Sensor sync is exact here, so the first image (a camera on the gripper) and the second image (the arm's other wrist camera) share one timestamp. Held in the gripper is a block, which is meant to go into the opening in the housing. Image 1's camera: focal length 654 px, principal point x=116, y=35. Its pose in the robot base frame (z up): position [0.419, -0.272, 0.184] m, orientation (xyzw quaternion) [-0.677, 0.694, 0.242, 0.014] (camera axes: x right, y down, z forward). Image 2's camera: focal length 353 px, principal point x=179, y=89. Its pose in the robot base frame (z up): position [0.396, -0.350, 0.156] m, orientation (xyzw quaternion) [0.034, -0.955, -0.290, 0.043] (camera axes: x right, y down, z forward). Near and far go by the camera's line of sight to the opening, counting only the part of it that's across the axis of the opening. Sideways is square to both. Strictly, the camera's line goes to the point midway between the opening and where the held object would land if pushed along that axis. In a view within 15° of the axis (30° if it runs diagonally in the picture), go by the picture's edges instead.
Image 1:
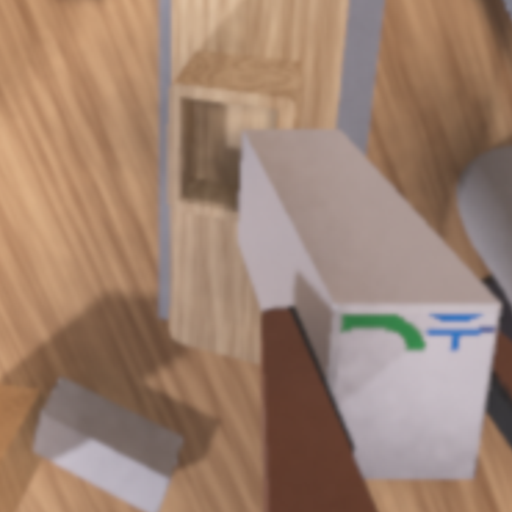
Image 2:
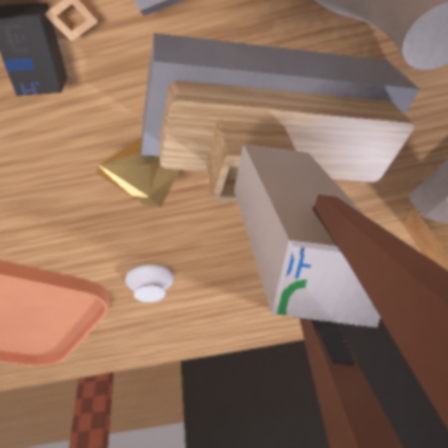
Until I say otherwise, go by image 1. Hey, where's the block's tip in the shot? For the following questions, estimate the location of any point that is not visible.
x=286, y=184

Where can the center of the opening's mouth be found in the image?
x=227, y=157

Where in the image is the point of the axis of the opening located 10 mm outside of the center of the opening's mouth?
x=216, y=182

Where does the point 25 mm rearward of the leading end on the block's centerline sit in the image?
x=328, y=256

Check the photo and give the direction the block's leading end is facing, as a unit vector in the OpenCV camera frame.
[0.00, -0.22, 0.97]

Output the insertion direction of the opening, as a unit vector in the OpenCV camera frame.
[0.35, -0.32, 0.88]

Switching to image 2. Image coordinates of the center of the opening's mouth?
x=255, y=181

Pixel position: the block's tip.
x=270, y=171

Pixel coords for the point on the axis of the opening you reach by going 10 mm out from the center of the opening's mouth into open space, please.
x=262, y=202

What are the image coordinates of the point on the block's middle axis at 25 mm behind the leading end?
x=292, y=210

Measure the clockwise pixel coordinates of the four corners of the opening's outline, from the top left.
x=231, y=162, x=292, y=166, x=277, y=199, x=220, y=196

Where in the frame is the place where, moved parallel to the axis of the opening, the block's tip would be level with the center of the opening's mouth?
x=265, y=158

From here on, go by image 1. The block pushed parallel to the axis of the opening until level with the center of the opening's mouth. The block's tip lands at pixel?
x=290, y=168

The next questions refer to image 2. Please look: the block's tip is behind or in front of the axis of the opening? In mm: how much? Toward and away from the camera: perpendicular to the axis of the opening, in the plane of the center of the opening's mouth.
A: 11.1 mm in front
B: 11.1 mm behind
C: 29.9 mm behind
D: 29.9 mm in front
A

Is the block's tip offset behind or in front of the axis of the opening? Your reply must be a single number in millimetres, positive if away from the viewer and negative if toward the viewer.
-11.1

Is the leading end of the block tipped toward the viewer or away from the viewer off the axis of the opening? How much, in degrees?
Away, 21 degrees

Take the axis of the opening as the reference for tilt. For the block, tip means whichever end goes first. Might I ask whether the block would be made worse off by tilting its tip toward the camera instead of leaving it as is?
No

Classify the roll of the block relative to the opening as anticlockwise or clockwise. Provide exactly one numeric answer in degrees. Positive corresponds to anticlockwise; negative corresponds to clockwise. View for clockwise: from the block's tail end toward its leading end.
0
